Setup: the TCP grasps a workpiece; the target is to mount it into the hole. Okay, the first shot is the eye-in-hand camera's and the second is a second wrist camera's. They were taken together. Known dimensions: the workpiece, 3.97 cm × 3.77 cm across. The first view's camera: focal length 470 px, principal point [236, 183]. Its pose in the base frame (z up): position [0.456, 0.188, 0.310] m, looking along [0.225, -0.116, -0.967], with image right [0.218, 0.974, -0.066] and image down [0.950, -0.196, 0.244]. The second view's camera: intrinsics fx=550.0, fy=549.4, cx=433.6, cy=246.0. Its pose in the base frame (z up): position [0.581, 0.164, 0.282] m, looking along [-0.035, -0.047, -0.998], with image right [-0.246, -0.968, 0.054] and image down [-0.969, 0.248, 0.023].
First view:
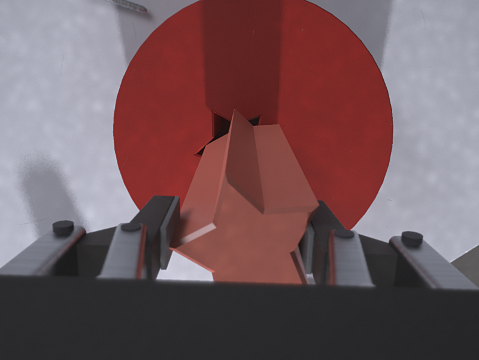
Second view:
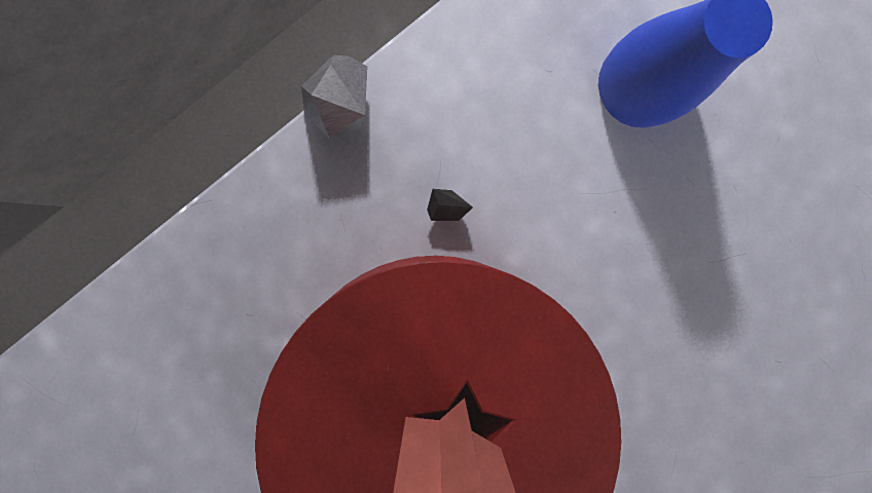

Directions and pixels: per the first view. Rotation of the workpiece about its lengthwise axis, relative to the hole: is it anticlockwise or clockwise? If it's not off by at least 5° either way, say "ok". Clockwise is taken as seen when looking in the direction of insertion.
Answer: Clockwise
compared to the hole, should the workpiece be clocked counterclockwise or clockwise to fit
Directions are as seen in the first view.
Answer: counterclockwise
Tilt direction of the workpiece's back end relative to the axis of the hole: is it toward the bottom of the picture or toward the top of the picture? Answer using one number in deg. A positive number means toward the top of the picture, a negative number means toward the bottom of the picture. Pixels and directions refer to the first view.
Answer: -1
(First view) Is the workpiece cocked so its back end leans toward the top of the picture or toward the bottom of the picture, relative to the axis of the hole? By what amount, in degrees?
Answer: 1° down
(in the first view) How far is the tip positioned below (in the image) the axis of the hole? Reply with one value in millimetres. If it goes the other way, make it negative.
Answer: -1.6
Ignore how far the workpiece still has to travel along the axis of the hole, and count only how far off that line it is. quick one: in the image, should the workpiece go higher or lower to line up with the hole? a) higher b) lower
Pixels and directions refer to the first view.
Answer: b
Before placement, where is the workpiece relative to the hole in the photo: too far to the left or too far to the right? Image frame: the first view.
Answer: It's too far to the right.
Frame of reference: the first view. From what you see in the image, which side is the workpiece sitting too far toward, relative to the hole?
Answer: The right
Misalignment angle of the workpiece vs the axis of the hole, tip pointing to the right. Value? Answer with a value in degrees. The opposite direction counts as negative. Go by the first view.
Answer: -3
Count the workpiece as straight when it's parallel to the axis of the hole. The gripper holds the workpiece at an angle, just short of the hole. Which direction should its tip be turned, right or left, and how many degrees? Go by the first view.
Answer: Right, 3 degrees
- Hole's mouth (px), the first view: [233, 146]
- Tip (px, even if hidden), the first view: [245, 146]
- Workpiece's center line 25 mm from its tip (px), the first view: [246, 156]
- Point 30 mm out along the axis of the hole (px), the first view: [229, 156]
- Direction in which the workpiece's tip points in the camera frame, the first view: [0.01, -0.27, 0.96]
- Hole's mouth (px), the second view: [463, 434]
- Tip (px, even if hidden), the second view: [448, 446]
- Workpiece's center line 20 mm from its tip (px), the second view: [449, 466]
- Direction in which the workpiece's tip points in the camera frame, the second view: [0.00, 0.00, 1.00]
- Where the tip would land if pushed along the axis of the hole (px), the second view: [446, 439]
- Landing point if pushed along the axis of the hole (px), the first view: [246, 143]
